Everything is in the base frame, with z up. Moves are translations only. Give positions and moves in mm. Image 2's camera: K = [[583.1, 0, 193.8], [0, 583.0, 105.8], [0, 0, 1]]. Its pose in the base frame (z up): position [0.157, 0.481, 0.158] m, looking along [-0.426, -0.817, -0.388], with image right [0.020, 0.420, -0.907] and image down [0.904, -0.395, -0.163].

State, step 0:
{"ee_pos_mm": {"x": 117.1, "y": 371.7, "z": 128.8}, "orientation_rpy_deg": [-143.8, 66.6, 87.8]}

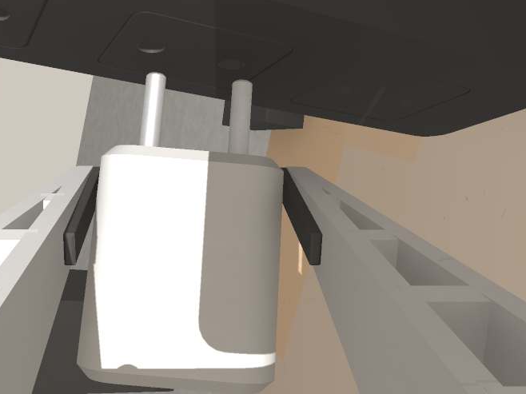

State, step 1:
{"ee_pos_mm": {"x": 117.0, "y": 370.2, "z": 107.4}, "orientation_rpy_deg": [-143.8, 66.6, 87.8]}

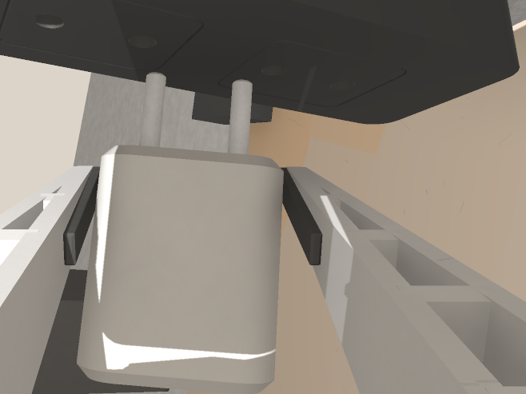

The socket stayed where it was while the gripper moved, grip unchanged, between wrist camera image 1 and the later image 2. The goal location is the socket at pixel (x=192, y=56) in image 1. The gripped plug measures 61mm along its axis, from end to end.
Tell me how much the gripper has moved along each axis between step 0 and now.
{"x": -0.1, "y": -1.5, "z": -21.4}
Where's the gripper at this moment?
{"x": 117.0, "y": 370.2, "z": 107.4}
